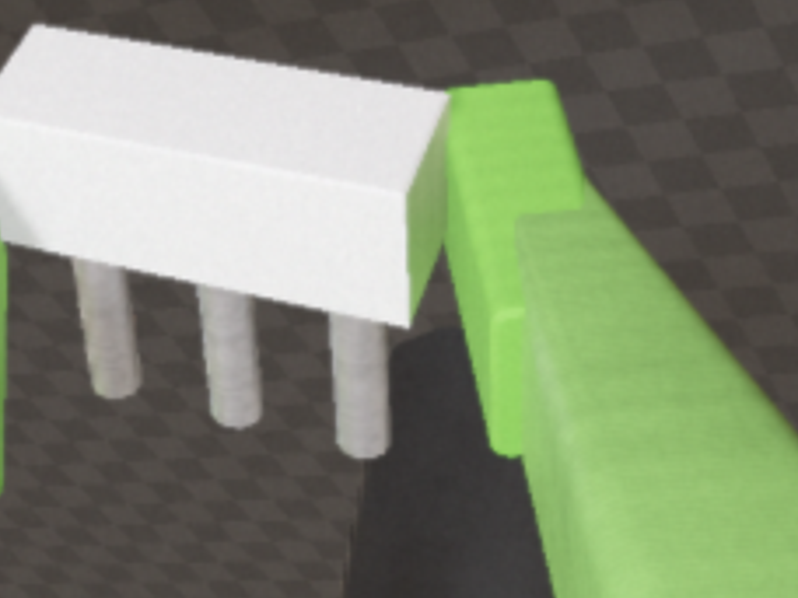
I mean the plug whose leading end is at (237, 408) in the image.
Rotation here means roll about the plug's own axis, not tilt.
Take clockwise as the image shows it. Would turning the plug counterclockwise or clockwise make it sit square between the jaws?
Counterclockwise

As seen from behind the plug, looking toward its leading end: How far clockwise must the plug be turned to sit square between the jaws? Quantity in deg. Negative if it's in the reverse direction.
-24

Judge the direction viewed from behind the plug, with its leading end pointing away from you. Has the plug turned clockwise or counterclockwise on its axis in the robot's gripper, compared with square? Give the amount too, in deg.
Clockwise, 24°

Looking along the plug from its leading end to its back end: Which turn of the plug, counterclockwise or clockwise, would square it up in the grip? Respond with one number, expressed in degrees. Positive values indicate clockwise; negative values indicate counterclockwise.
24
